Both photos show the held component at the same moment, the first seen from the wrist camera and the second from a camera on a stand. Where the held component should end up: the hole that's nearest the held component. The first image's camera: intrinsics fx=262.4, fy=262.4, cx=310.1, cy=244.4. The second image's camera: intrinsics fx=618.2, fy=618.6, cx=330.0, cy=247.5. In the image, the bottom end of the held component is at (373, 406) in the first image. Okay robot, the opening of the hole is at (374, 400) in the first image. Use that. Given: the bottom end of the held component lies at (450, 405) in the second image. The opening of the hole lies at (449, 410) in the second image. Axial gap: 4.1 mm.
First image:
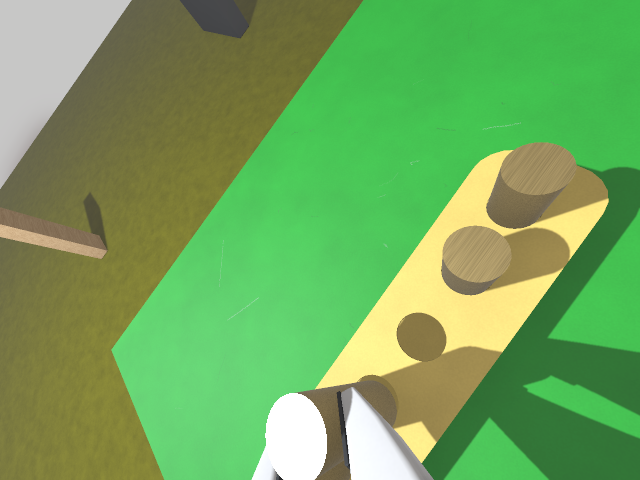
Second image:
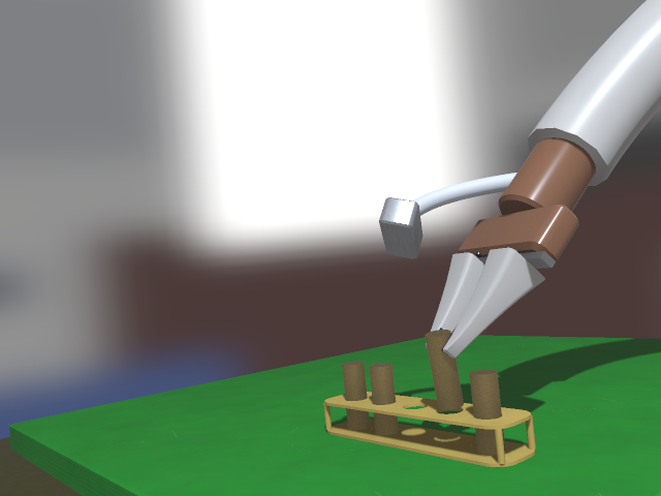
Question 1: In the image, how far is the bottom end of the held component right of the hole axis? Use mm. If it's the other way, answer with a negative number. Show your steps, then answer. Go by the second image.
Tip at (450, 405), hole at (449, 410)
Gap along the axis ≈ 4.1 mm
Pushed straight in, it lands at (451, 410)
Its miss has a component of 1.9 px right
Scale that way ≈ 1.37 px/mm
Offset = 1.9 / 1.37 = 1.4 mm
So: 1.4
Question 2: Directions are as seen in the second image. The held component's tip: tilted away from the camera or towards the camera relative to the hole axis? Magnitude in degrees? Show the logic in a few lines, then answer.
If it were straight, the held component would be seen about 77° from end-on
It's seen about 69° from end-on
Its tail end leans 77 - 69 = 8° towards the camera, so its tip points away from the camera
So: away, 8°
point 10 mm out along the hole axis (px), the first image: (369, 405)
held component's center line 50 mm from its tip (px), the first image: (305, 432)
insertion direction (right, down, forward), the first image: [0.43, 0.29, 0.86]
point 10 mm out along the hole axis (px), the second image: (448, 397)
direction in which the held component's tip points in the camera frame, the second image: [0.19, 0.98, 0.09]
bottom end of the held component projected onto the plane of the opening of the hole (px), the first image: (375, 403)
